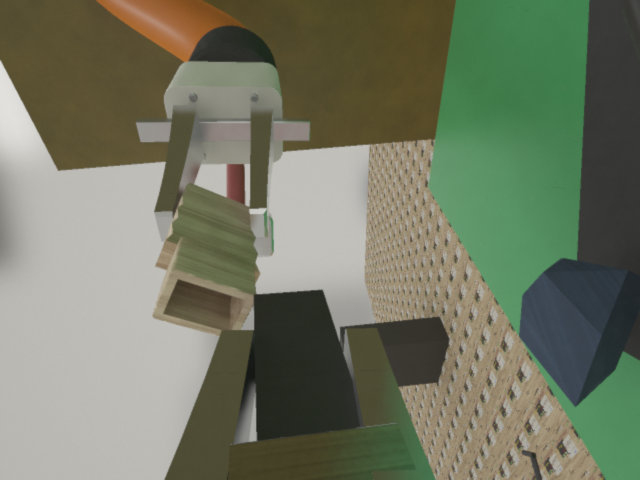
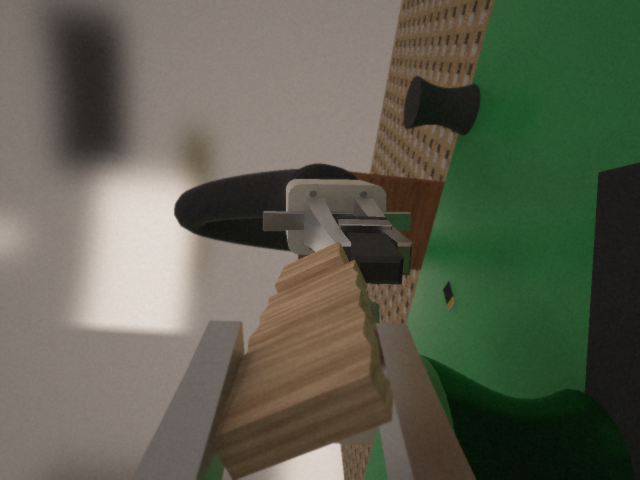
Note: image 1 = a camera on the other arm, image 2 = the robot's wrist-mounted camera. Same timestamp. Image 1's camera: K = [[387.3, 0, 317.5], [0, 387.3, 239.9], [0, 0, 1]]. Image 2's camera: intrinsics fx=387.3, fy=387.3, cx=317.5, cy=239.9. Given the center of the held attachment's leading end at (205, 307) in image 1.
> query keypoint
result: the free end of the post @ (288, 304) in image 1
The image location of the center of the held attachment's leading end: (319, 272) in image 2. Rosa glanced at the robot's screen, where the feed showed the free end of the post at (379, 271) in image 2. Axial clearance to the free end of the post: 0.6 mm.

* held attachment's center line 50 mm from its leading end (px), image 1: (213, 232)
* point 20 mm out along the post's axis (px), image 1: (282, 269)
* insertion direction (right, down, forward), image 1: [0.16, 0.42, -0.89]
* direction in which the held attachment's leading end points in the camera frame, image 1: [0.20, 0.41, -0.89]
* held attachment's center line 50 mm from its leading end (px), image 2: (311, 332)
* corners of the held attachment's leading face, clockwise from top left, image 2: (282, 266), (339, 240), (357, 279), (301, 303)
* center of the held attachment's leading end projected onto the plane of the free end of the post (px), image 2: (319, 272)
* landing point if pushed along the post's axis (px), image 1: (205, 308)
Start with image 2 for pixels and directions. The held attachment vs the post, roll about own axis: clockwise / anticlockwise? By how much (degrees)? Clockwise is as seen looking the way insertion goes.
anticlockwise, 27 degrees
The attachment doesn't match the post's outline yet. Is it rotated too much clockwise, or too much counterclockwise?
It's rotated too much counterclockwise.
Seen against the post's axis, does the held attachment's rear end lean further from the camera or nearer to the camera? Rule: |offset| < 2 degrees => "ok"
ok
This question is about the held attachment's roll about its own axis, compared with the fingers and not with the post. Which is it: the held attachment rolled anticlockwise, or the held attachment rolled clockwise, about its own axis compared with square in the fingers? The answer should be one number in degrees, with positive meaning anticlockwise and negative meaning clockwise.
27
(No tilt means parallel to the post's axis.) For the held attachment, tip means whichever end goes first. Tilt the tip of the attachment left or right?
Left
